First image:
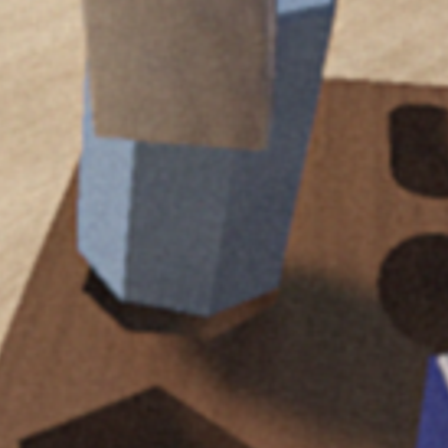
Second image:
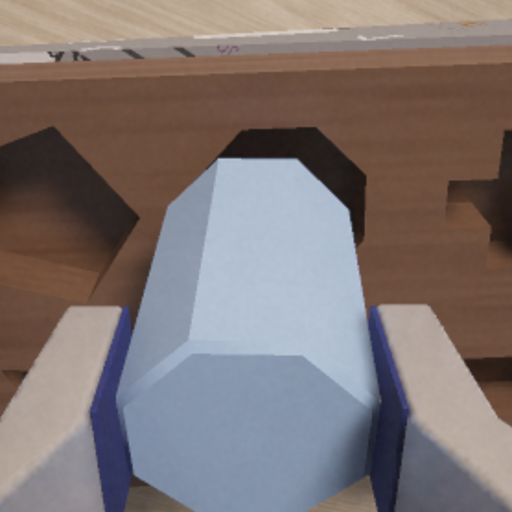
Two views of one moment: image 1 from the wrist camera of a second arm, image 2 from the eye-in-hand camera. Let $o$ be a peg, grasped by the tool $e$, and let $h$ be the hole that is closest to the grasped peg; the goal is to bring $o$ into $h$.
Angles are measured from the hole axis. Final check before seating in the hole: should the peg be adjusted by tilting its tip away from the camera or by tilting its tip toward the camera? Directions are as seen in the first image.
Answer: It should be adjusted by tilting its tip 4° toward the camera.
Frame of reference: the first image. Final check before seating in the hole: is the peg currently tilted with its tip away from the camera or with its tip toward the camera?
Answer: It is tilted with its tip 4° away from the camera.
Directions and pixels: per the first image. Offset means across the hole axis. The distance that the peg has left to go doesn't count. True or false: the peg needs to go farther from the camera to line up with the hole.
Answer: True
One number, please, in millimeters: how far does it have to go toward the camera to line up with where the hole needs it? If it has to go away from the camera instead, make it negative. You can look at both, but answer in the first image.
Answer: -5 mm
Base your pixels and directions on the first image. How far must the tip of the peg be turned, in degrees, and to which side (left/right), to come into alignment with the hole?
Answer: 7 degrees, right
